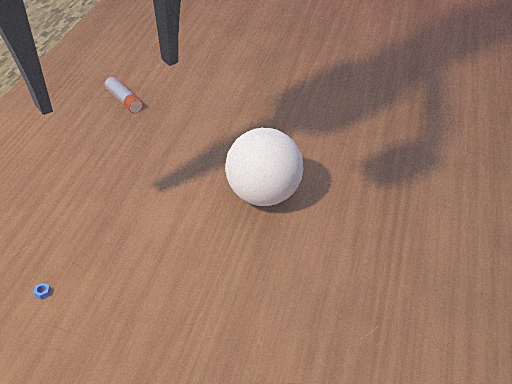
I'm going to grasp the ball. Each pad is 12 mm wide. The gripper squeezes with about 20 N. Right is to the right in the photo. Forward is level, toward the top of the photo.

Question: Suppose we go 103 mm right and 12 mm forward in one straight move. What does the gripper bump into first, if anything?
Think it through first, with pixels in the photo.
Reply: Path of the gripper's tip: [110, 84] to [262, 75]
Height above the table: 112 mm to 112 mm
Nothing is in the way.
Answer: Nothing
